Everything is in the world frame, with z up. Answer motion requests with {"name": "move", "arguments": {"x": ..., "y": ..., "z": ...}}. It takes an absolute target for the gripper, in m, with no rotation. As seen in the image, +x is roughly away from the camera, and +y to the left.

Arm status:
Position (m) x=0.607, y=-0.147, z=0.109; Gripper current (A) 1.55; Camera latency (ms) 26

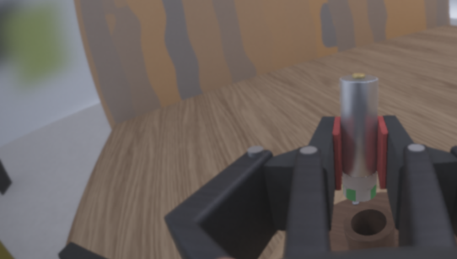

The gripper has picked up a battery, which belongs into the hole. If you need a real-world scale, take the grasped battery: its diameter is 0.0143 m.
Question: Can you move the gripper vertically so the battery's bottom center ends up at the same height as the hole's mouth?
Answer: {"name": "move", "arguments": {"x": 0.607, "y": -0.147, "z": 0.094}}
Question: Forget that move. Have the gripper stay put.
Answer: {"name": "move", "arguments": {"x": 0.607, "y": -0.147, "z": 0.109}}
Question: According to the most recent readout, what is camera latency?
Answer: 26 ms
